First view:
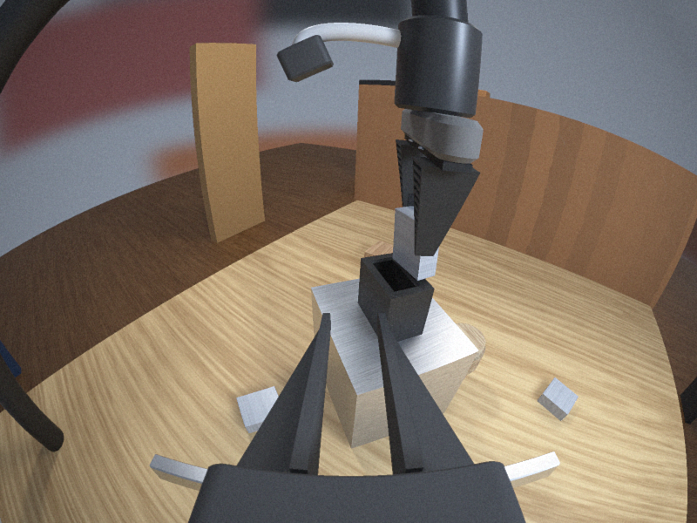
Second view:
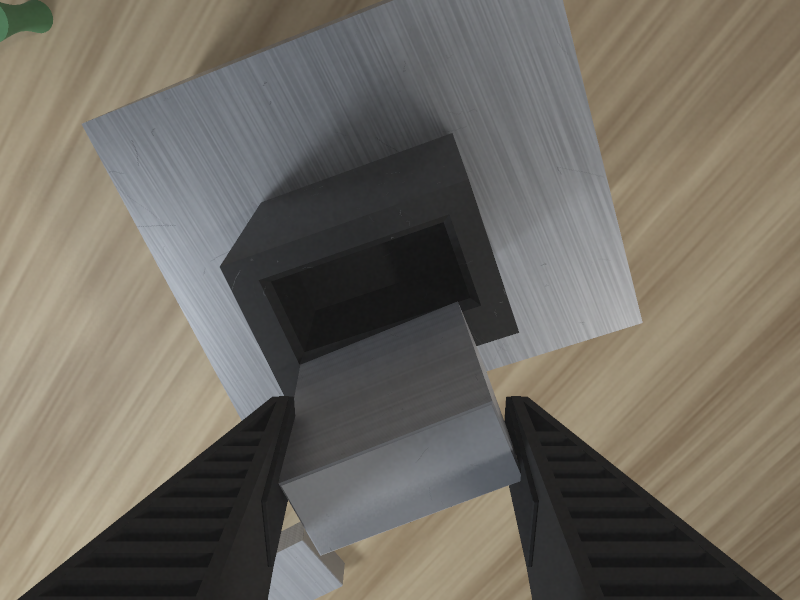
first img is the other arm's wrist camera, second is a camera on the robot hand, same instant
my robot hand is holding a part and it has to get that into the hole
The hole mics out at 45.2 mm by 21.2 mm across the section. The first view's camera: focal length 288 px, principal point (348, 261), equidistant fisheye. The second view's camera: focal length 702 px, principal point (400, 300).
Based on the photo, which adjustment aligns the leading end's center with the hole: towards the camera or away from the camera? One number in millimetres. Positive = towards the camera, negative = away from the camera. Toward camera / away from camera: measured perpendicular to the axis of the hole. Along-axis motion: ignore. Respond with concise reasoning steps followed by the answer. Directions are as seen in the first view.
The first view: leading end at (412, 266), hole at (393, 272)
The second view: leading end at (392, 363), hole at (370, 293)
Let g be the gap along the axis, d the offset away from the first view's camera, and s the offset to the right in the first view
s ≈ 16.2 mm
In the first view it looks 7.6 mm out along the axis: 0.83 g + 0.56 d - 0.02 s = 7.6
In the second view it looks 7.2 mm across the axis (right is positive): 0.99 d - 0.14 s = 7.2
Solving: g = 3.1 mm, d = 9.6 mm
Answer: 9.6
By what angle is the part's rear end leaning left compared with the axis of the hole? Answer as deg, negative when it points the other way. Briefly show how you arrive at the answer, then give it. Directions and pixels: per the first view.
Leading end at (412, 266)
10 mm back along its center line: (413, 257)
If it were straight, that would be at (414, 257)
The difference has a component of 0.7 px left
At about 1.12 px/mm, that's 0.7 / 1.12 = 0.6 mm
Its rear end leans asin(0.6 / 10) = 3° that way, so its leading end points right
Answer: 3
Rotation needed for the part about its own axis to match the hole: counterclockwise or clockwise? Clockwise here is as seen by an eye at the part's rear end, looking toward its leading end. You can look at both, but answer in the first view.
clockwise
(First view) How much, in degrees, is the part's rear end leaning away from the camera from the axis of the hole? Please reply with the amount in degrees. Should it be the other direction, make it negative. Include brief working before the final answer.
If it were straight, the part would be seen about 58° from end-on
It's seen about 60° from end-on
Its rear end leans 60 - 58 = 2° away from the camera, so its leading end points towards the camera
Answer: 2
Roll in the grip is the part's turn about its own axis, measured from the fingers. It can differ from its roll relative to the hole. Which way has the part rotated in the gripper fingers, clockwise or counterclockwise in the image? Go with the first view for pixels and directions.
Counterclockwise
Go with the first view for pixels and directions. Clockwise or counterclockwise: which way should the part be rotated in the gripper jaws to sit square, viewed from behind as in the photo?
Clockwise
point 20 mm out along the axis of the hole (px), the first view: (396, 253)
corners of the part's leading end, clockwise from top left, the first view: (393, 258), (408, 255), (434, 275), (417, 280)
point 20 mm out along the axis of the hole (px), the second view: (367, 329)
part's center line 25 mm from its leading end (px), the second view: (396, 413)
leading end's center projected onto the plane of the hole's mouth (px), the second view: (392, 357)
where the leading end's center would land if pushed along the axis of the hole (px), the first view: (412, 269)
